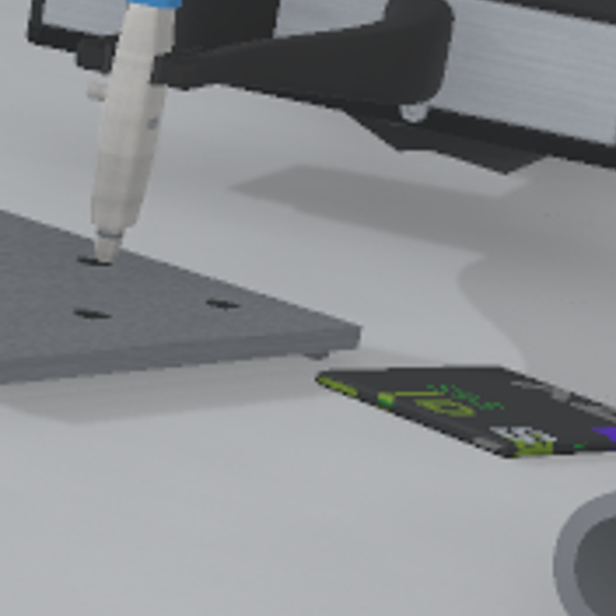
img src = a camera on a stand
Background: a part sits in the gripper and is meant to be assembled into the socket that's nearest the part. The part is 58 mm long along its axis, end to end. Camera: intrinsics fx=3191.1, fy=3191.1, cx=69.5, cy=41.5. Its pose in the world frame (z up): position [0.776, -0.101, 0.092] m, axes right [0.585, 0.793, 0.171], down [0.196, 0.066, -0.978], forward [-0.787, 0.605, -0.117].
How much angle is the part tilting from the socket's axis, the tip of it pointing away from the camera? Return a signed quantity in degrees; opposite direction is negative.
0
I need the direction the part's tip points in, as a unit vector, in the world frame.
[0.00, 0.00, -1.00]
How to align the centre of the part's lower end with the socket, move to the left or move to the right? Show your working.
Tip at x=106, y=261, socket at x=94, y=262
Gap along the axis ≈ 0.2 mm
Pushed straight in, it lands at x=106, y=262
Its miss has a component of 12.0 px to the right
Scale that way ≈ 6.74 px/mm
Offset = 12.0 / 6.74 = 1.8 mm
So: Left
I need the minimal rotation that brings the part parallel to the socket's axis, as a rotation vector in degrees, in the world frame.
[0, 0, 0]
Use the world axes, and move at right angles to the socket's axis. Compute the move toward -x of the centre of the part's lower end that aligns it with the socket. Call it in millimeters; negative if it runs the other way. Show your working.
Move to the right ≈ -1.8 mm, along [0.63, 0.78, 0.00]
Move further from the camera ≈ -2.1 mm, along [-0.78, 0.63, 0.00]
x: -1.8 × 0.63 + -2.1 × -0.78 = 0.5 mm
So: -0.5
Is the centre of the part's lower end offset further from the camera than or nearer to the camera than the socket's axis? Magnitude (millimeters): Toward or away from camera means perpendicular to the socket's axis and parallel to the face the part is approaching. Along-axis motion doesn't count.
Can't tell exactly from this view: somewhere between 6.0 mm nearer and 7.0 mm further. I'd look again from closer, or from another side.
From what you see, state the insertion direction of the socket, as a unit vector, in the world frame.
[0.00, 0.00, -1.00]
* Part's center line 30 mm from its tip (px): x=141, y=63
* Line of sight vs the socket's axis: 79 degrees
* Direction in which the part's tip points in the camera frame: [-0.17, 0.98, 0.12]
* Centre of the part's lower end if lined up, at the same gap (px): x=94, y=261
